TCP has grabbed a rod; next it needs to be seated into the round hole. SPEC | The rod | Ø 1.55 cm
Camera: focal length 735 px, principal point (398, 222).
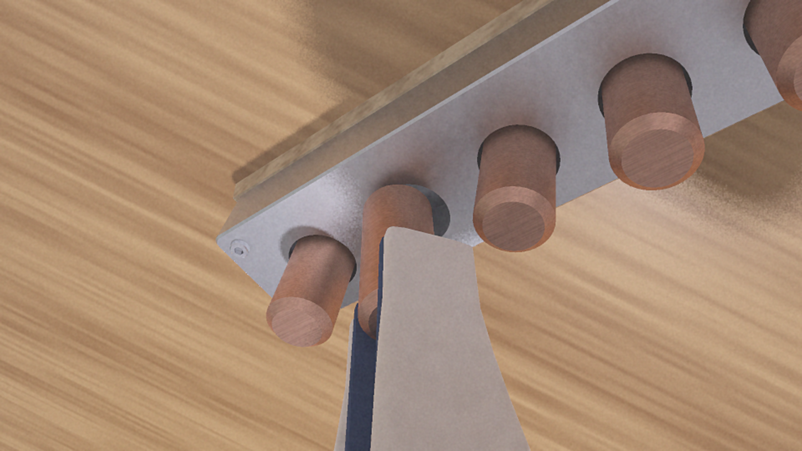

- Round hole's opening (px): (412, 215)
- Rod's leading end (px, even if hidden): (397, 208)
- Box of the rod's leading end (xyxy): [371, 187, 422, 229]
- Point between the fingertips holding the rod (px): (408, 283)
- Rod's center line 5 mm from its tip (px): (397, 221)
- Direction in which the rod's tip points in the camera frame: [-0.01, -0.58, 0.82]
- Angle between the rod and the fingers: 2 deg
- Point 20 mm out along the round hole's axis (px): (397, 272)
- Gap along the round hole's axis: 1.2 mm
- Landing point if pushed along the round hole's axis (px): (398, 205)
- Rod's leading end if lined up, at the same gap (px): (411, 218)

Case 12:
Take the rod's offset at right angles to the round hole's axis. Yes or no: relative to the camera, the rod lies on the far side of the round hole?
No

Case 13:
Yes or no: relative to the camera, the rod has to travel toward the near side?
No

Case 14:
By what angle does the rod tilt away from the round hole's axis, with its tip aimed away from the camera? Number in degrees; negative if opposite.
4

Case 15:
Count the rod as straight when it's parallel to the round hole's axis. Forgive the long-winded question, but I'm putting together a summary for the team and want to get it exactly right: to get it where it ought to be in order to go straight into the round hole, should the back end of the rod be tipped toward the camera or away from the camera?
Away

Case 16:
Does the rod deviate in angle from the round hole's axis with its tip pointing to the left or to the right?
Left

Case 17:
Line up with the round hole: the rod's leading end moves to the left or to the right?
Right

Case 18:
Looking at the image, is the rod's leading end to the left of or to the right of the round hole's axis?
Left
